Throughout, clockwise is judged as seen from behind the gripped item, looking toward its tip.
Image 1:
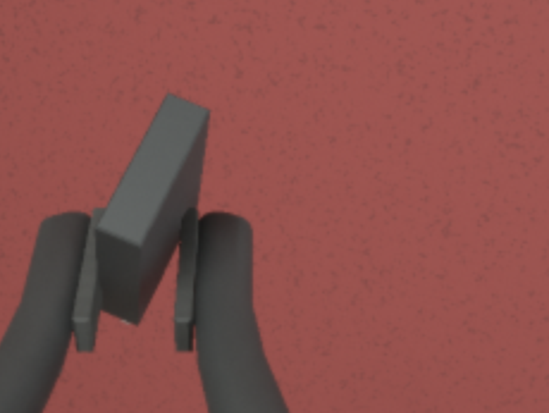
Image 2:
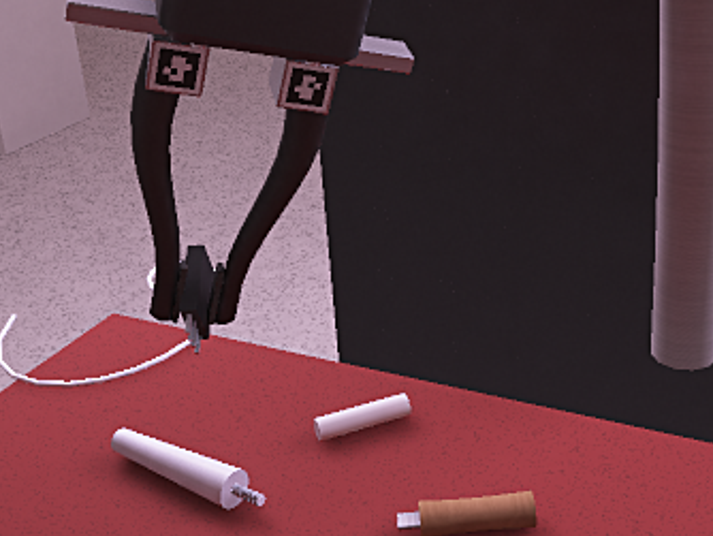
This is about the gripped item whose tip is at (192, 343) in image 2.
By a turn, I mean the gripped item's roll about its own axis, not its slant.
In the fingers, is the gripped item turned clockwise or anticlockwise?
Clockwise
